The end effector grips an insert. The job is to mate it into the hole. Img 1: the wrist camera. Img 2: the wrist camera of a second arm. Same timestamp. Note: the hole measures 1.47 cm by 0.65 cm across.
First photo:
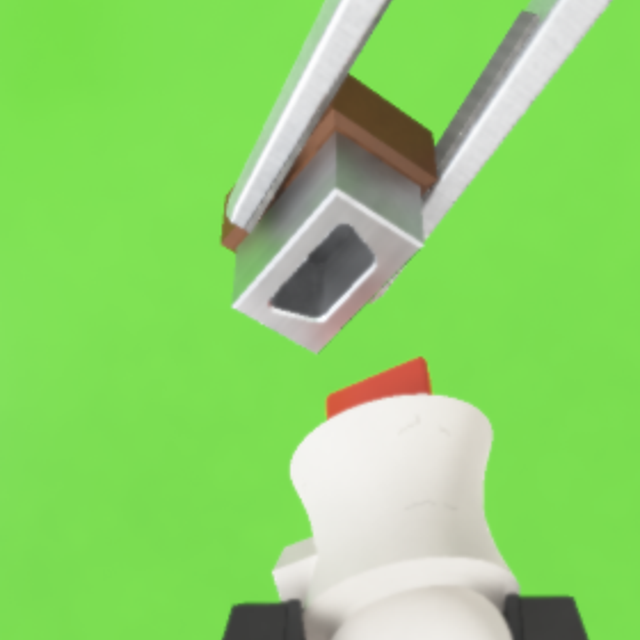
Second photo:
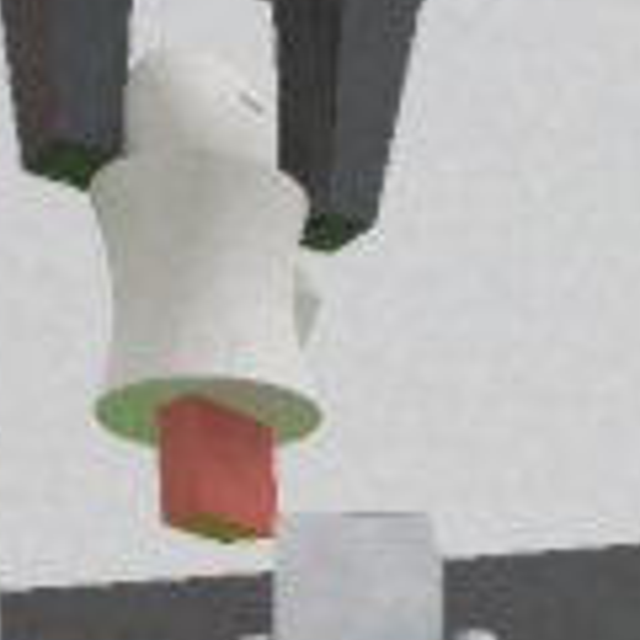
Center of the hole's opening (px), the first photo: (325, 278)
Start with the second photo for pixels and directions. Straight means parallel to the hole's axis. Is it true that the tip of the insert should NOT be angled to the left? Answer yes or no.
no
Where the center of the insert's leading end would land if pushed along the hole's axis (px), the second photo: (216, 559)
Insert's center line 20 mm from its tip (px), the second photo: (205, 323)
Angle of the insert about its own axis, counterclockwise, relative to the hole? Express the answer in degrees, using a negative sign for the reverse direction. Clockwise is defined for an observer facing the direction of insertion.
-24
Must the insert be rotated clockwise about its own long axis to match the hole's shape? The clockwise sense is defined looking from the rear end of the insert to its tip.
No
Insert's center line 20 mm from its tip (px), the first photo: (397, 519)
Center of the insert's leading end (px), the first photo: (383, 388)
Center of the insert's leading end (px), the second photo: (217, 529)
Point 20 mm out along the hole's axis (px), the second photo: (365, 318)
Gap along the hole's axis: 2.8 mm
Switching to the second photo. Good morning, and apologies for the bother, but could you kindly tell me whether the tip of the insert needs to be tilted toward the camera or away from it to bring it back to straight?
Away
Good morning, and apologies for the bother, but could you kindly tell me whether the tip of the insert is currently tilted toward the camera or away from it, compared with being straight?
Toward
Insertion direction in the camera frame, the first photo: [-0.04, -0.75, 0.66]
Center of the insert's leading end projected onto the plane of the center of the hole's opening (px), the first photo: (382, 372)
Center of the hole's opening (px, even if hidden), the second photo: (364, 539)
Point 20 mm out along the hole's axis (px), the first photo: (324, 400)
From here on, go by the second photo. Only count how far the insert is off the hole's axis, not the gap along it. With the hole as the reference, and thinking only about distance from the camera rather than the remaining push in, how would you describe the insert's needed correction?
Closer to the camera
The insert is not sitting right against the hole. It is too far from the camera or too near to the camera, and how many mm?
Too far from the camera, by 9.4 mm.
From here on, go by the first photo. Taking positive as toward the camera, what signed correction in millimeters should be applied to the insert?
+14.6 mm
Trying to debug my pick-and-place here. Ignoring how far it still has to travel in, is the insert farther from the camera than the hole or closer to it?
Farther
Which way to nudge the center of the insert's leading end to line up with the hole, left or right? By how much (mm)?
6.6 mm left
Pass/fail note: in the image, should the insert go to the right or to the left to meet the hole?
To the left
